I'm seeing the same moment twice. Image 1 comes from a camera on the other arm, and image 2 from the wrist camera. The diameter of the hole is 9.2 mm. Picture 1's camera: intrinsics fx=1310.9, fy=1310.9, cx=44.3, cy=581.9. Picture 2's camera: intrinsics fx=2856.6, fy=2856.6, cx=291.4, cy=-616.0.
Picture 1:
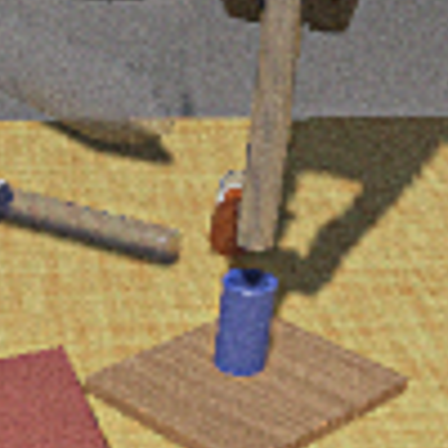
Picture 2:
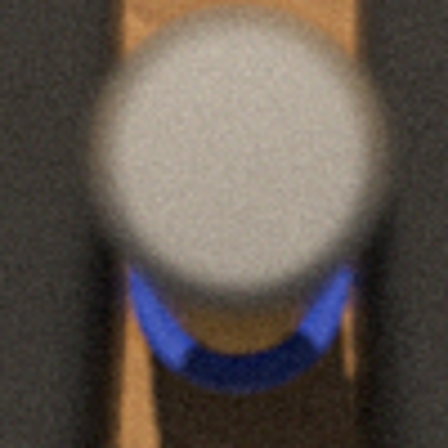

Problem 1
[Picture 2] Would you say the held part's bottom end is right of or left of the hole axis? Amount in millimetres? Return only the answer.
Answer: 0.1 mm left
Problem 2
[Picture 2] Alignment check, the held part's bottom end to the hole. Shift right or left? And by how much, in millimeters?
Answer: 0.1 mm right
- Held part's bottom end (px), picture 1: (254, 245)
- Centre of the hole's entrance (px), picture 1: (249, 279)
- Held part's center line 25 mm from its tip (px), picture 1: (267, 140)
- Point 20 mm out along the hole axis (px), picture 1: (260, 199)
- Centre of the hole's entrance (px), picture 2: (239, 275)
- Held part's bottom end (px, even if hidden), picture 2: (239, 269)
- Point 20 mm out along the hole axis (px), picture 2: (240, 259)
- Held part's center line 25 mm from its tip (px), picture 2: (239, 247)
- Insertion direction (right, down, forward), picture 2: [-0.02, 0.33, 0.94]
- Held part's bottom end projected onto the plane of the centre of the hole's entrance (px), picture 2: (239, 276)
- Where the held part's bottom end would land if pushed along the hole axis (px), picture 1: (250, 279)
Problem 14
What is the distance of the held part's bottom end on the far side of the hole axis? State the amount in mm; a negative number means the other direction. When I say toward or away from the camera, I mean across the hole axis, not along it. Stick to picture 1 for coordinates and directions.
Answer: 0.0
